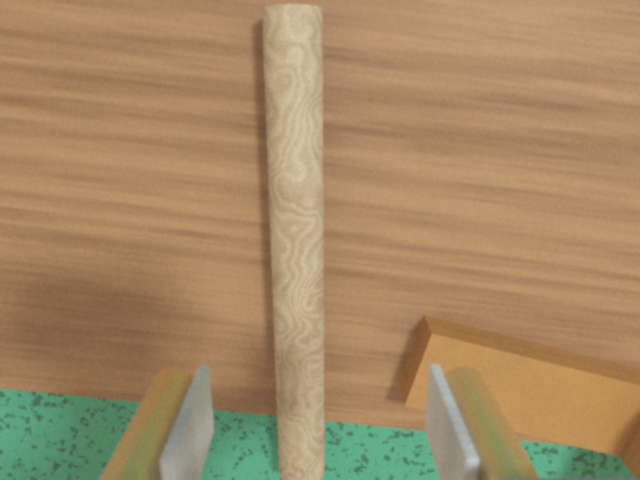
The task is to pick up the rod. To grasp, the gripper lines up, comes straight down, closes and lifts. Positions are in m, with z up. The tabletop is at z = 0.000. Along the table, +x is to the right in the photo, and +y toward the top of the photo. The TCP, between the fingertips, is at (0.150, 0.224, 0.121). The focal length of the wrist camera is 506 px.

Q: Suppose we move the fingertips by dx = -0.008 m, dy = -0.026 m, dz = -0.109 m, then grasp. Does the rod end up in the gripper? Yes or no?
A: Yes

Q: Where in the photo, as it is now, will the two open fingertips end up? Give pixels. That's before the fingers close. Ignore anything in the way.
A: (248, 299) and (353, 298)

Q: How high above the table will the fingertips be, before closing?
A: 0.012 m

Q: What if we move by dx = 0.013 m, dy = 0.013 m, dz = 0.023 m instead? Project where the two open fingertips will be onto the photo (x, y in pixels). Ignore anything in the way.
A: (257, 414) and (535, 413)

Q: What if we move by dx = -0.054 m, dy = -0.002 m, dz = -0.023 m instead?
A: (20, 350) and (198, 349)

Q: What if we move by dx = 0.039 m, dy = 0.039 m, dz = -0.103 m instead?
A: (361, 151) and (480, 150)

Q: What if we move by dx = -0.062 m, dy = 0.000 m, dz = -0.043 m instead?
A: (29, 310) and (185, 310)

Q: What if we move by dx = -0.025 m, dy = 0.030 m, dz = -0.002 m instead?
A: (77, 265) and (306, 264)

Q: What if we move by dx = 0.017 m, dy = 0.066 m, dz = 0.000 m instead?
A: (283, 74) and (545, 74)
